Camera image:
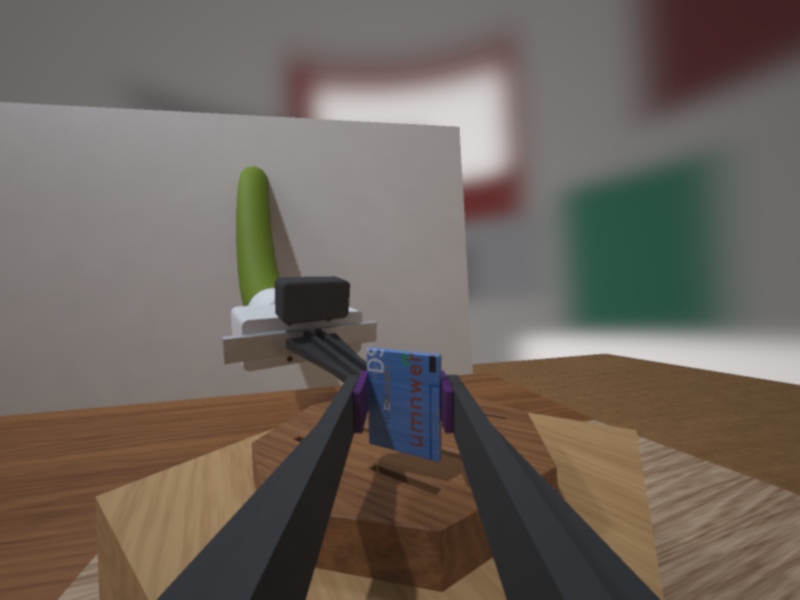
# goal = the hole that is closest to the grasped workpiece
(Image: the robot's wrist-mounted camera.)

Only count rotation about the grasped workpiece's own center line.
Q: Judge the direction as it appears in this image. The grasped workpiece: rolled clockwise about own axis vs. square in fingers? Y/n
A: yes

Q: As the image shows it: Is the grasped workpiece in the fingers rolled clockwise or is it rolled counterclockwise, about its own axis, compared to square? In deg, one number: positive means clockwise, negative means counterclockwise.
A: 24
